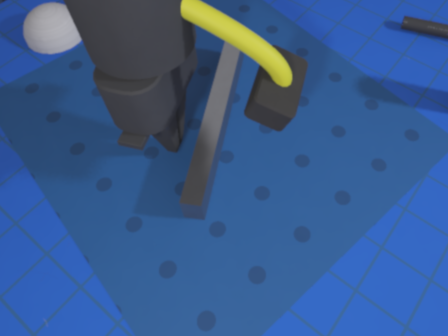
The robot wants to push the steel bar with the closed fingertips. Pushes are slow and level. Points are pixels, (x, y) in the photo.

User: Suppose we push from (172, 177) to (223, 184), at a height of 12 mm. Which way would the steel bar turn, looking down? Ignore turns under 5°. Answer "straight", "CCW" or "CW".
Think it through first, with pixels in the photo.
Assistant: In the photo, it goes mostly right.
The center of mass is at (216, 117).
The push's line passes below the center of mass.
Pushing right, below the center of mass, turns it counterclockwise.
Answer: CCW
